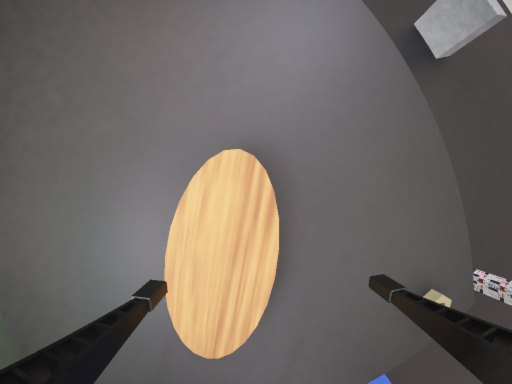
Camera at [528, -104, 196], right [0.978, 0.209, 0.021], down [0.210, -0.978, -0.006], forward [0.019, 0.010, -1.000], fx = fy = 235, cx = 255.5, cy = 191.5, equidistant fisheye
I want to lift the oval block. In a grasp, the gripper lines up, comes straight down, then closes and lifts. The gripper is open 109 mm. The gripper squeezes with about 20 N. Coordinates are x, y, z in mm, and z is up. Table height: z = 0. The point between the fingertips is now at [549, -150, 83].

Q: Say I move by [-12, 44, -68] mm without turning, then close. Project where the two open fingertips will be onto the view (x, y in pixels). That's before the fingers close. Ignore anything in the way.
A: [191, 198] and [329, 197]

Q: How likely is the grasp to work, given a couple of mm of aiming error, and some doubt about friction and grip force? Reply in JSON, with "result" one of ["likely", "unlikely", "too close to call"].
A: {"result": "unlikely"}

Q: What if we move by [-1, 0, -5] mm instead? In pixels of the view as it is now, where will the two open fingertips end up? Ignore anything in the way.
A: [168, 282] and [362, 278]

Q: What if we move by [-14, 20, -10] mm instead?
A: [155, 242] and [349, 240]

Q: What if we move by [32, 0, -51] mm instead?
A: [233, 271] and [372, 263]

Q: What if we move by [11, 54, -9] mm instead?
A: [208, 190] and [397, 190]

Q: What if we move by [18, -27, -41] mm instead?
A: [205, 304] and [352, 298]

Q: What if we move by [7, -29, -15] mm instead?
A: [181, 320] and [352, 315]

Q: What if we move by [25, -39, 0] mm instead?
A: [204, 353] and [381, 338]
